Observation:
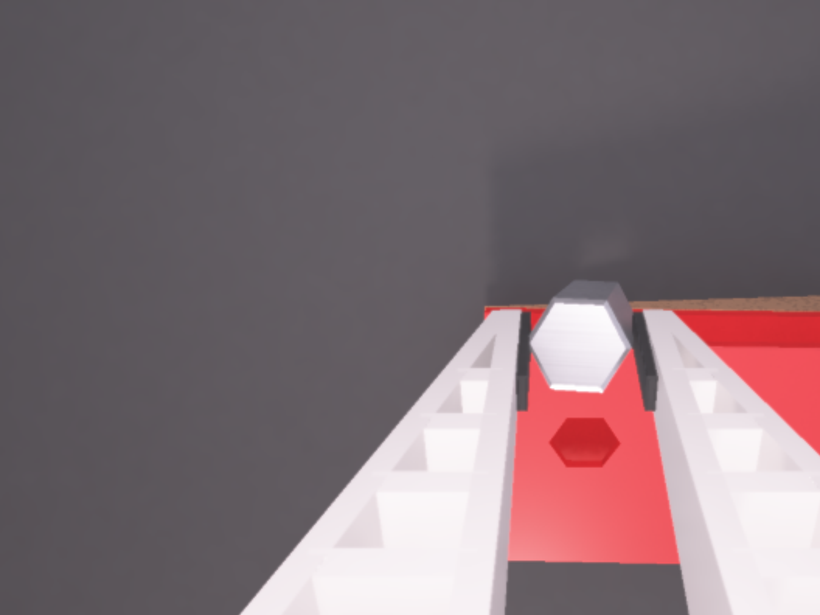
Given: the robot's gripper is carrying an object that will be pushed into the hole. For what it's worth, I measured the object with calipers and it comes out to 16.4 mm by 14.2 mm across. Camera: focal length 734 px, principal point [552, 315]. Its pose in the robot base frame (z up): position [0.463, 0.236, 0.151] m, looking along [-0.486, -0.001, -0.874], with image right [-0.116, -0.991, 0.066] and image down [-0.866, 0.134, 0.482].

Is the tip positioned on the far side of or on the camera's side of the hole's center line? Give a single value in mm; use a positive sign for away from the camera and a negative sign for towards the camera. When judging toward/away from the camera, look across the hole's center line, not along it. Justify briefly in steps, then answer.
Tip at [595, 317], hole at [584, 443]
Gap along the axis ≈ 11.2 mm
Pushed straight in, it lands at [593, 290]
Its miss has a component of 151.4 px towards the camera
Scale that way ≈ 3.88 px/mm
Offset = 151.4 / 3.88 = 39.0 mm
Answer: -39.0

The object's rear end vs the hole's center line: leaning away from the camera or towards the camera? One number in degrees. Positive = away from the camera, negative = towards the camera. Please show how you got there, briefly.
Tip at [595, 317]
20 mm back along its center line: [583, 335]
If it were straight, that would be at [597, 376]
The difference has a component of 36.2 px towards the camera
At about 5.15 px/mm, that's 36.2 / 5.15 = 7.0 mm
Its rear end leans asin(7.0 / 20) = 20° that way, so its tip points away from the camera
Answer: -20

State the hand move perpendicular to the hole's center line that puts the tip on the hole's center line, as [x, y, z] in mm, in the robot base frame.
[-38.8, 5.6, -0.1]

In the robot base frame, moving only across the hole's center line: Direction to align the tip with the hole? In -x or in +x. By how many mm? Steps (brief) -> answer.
Move right ≈ -2.9 mm, along [-0.07, -0.99, 0.09]
Move away from the camera ≈ 39.1 mm, along [-1.00, 0.07, 0.00]
x: -2.9 × -0.07 + 39.1 × -1.0 = -38.9 mm
Answer: -x, 38.9 mm

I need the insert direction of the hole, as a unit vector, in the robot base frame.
[-0.01, -0.09, -1.00]

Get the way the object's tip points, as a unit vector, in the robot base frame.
[-0.37, -0.17, -0.91]

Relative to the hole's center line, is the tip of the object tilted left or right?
right

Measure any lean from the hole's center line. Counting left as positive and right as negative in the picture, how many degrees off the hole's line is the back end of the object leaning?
6°
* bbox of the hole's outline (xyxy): [550, 417, 618, 467]
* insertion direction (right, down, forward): [0.03, -0.48, 0.88]
